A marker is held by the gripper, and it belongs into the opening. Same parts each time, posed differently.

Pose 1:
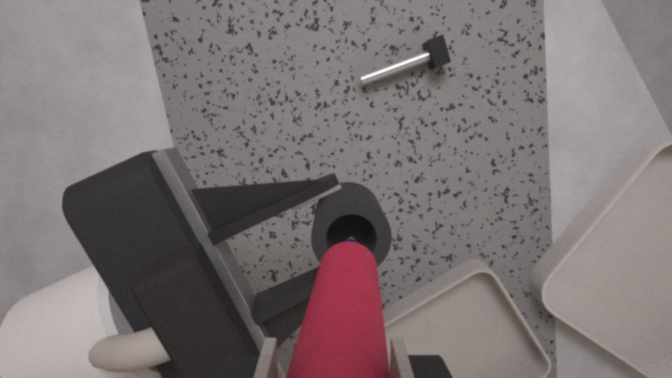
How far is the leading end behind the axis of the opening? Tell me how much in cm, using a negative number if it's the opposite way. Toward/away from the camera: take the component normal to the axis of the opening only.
-0.37
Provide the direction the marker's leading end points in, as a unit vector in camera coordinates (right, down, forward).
[0.06, -0.15, 0.99]

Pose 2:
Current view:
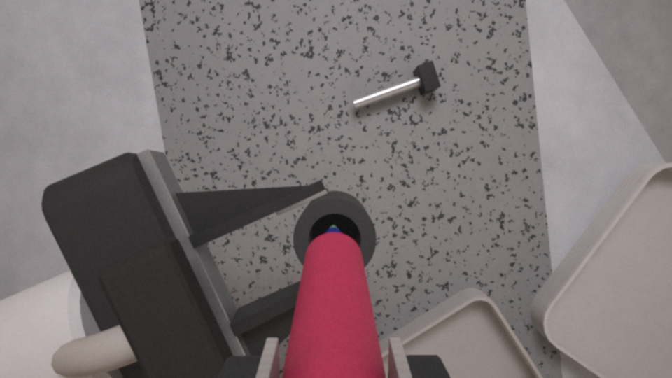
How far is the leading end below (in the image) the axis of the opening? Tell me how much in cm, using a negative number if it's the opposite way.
-0.63
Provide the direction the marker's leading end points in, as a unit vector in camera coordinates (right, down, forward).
[-0.01, -0.20, 0.98]

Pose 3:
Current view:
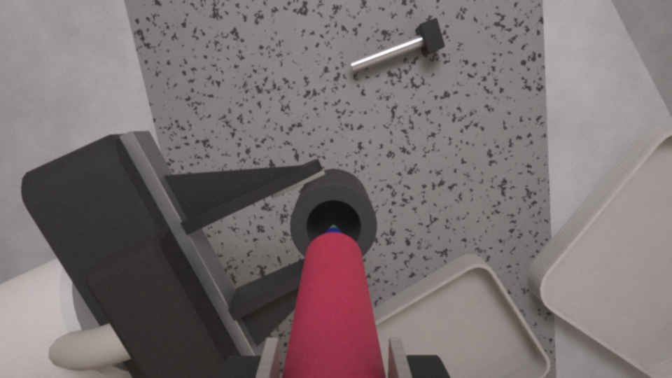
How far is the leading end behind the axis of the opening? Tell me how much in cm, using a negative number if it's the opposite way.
0.00
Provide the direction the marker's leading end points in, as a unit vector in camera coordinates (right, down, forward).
[-0.01, -0.20, 0.98]

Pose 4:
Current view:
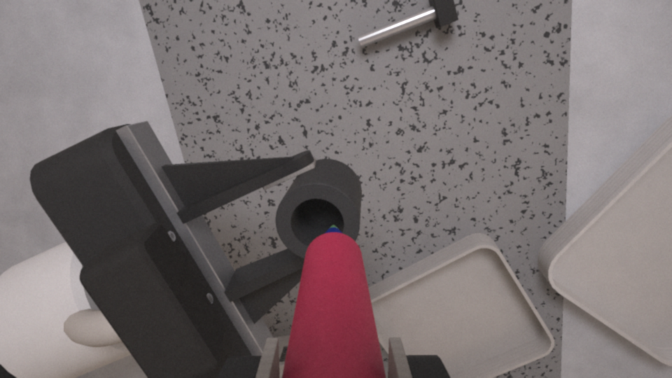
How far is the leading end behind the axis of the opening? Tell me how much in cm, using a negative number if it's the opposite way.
-0.21
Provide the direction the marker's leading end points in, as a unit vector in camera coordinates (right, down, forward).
[-0.01, -0.20, 0.98]

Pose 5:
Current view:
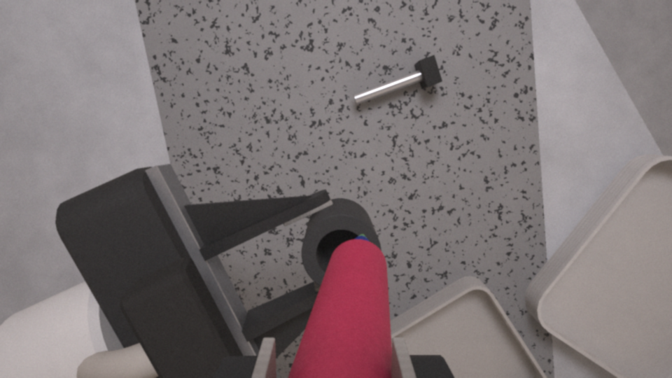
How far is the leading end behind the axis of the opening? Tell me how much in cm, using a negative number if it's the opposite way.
-0.99
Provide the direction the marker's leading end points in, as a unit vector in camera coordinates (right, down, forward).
[0.11, -0.16, 0.98]

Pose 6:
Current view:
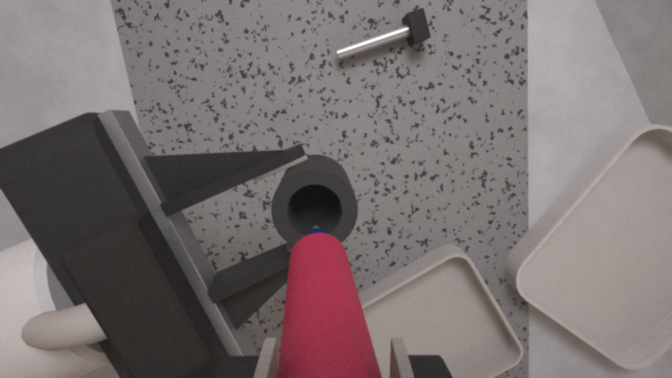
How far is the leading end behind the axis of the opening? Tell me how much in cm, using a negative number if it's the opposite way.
0.60
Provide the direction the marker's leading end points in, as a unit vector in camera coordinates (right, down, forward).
[-0.08, -0.19, 0.98]

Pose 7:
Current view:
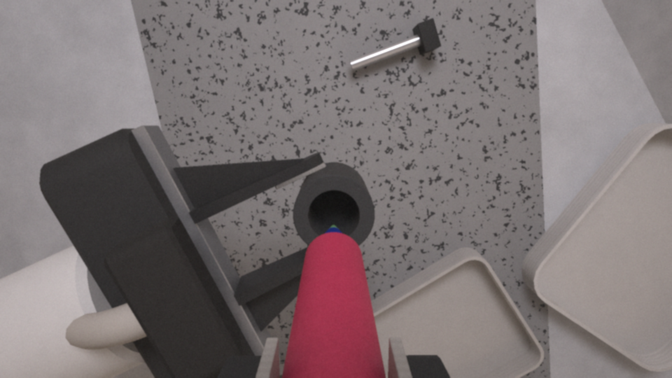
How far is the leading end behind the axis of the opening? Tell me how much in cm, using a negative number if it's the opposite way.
0.20
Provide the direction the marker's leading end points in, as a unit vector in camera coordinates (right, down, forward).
[-0.01, -0.20, 0.98]

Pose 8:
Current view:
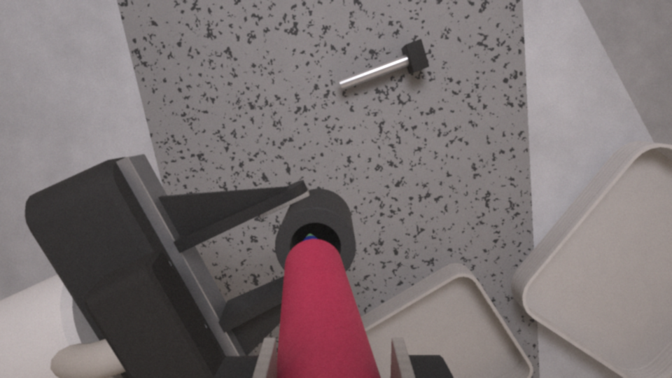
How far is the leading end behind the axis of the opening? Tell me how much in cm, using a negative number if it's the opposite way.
-0.80
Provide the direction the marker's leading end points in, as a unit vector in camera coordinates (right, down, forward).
[-0.10, -0.16, 0.98]
